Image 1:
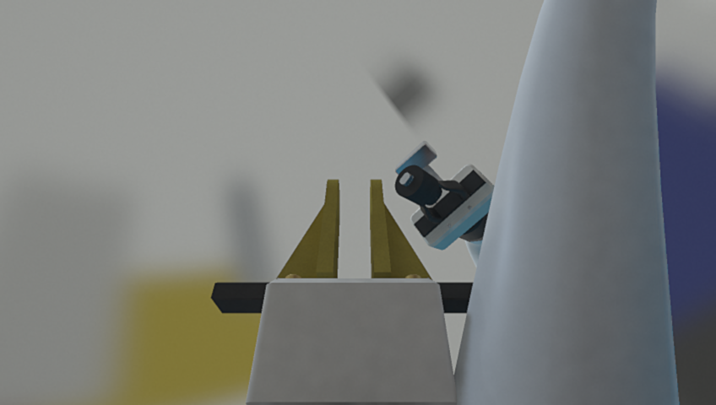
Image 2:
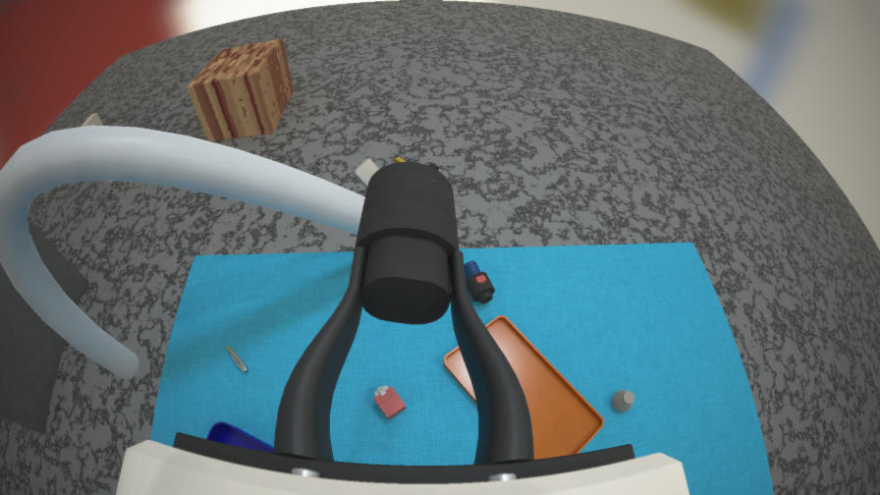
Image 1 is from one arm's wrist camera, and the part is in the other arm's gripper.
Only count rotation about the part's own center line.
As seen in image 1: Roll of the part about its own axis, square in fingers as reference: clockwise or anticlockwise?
anticlockwise
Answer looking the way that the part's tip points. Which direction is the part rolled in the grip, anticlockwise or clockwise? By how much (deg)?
clockwise, 10 deg
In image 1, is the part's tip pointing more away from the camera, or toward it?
toward
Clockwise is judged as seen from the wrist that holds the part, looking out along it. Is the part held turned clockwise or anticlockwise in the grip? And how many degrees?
clockwise, 10 deg
